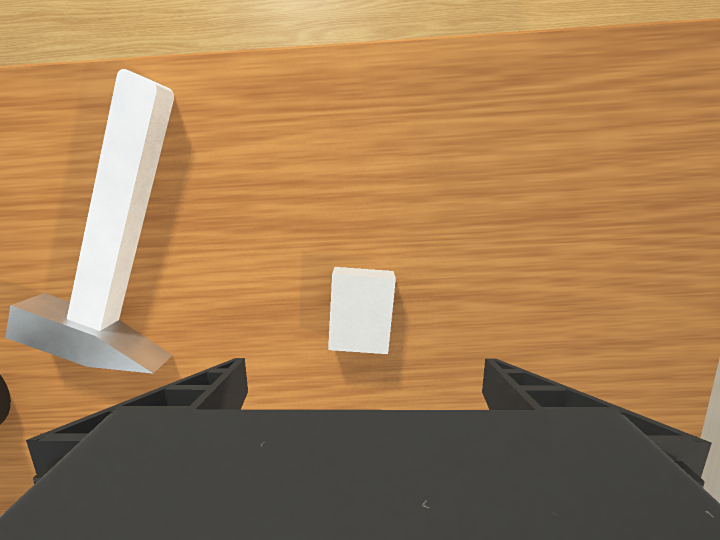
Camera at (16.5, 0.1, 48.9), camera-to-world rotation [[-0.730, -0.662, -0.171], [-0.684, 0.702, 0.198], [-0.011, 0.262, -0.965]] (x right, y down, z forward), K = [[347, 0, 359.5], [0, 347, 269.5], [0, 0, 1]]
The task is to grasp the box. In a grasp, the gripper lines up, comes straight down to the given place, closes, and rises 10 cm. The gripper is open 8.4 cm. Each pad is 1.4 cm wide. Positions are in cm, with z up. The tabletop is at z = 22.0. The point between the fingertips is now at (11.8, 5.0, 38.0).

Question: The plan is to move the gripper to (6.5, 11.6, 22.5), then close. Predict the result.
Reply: The fingers miss it, and close on air.
